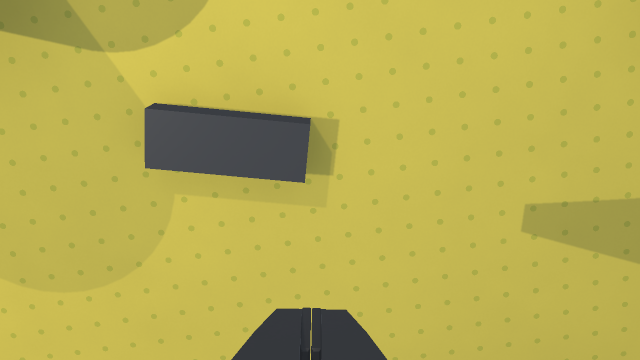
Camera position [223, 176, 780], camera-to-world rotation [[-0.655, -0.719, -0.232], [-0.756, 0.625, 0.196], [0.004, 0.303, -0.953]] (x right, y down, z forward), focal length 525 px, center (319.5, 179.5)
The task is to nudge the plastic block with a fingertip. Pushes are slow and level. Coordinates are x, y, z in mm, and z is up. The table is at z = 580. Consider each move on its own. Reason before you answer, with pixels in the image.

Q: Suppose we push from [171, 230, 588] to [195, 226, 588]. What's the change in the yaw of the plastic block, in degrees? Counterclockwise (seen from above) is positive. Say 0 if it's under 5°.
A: Center of mass: [229, 142]
Path: [299, 213] to [266, 161]
Looking along the push, its line passes 9 mm right of the center of mass.
Pushing on the right turns it counterclockwise.
Answer: 14

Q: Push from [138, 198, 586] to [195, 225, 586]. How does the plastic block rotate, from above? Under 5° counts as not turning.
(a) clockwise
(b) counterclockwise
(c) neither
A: Center of mass: [229, 142]
Path: [415, 221] to [268, 160]
The line of the push goes through the center of mass.
That leaves almost no lever to turn it.
Answer: c

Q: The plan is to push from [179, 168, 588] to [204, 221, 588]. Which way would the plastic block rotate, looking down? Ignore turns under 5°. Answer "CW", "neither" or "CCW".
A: Center of mass: [229, 142]
Path: [410, 94] to [258, 135]
The line of the push goes through the center of mass.
That leaves almost no lever to turn it.
Answer: neither

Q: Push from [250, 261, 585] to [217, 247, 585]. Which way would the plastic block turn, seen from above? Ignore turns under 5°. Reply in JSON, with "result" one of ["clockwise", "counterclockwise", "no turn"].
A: Center of mass: [229, 142]
Path: [99, 112] to [187, 153]
Looking along the push, its line passes 11 mm right of the center of mass.
Pushing on the right turns it counterclockwise.
Answer: {"result": "counterclockwise"}

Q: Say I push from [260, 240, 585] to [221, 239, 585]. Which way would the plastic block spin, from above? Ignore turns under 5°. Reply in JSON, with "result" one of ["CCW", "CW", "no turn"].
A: Center of mass: [229, 142]
Path: [117, 53] to [196, 132]
Looking along the push, its line passes 7 mm right of the center of mass.
Pushing on the right turns it counterclockwise.
Answer: {"result": "CCW"}

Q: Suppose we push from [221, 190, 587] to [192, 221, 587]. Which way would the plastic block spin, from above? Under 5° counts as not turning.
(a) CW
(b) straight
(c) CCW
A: Center of mass: [229, 142]
Path: [291, 44] to [282, 158]
Looking along the push, its line passes 21 mm left of the center of mass.
Pushing on the left turns it clockwise.
Answer: a
